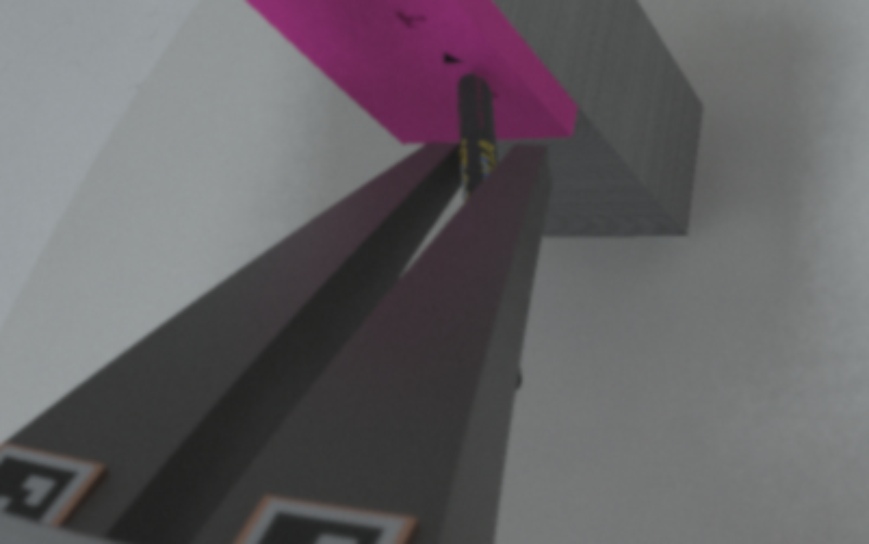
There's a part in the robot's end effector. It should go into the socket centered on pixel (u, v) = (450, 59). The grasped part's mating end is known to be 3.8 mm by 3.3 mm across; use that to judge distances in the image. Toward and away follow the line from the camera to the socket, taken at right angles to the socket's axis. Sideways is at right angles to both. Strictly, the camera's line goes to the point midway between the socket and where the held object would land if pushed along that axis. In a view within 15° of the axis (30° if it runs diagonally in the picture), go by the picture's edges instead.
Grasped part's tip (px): [473, 78]
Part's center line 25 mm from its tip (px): [480, 171]
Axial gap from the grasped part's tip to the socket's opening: 1.7 mm

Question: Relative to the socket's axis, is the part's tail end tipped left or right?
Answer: Right

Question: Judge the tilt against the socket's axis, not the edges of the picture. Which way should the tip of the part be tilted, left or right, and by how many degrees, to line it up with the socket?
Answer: Right, 10 degrees

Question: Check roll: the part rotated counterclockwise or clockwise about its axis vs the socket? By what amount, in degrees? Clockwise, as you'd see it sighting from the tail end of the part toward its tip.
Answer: Hard to tell from this view: probably between 46° clockwise and 5° counterclockwise. I'd look again from closer, or from another side.

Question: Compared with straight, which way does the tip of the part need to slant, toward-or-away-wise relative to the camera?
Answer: Toward the camera

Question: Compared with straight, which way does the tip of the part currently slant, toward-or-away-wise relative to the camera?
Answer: Away from the camera

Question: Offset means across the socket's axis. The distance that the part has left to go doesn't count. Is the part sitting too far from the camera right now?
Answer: Yes

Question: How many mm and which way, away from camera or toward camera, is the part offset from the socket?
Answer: 2.0 mm away from the camera.
